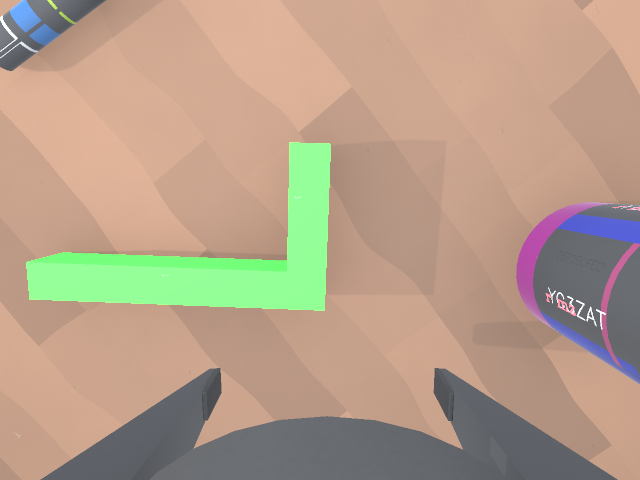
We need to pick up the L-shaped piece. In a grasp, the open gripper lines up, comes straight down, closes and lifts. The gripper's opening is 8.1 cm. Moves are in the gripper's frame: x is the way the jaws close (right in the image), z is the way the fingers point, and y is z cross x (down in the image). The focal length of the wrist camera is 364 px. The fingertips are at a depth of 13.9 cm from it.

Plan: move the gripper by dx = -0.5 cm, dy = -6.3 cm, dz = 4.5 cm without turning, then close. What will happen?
It's held firmly, and lifts cleanly.

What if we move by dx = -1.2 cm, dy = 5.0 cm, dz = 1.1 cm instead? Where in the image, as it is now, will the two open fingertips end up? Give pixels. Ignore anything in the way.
[207, 472] and [394, 473]

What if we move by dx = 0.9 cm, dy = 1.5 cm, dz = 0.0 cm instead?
[245, 416] and [454, 417]

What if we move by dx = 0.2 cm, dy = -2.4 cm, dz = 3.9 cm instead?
[245, 289] and [415, 288]

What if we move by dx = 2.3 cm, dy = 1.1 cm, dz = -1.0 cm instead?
[277, 422] and [505, 423]

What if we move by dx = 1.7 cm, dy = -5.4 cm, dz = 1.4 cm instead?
[267, 235] and [473, 233]

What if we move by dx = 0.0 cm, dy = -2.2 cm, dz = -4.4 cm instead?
[167, 391] and [489, 391]
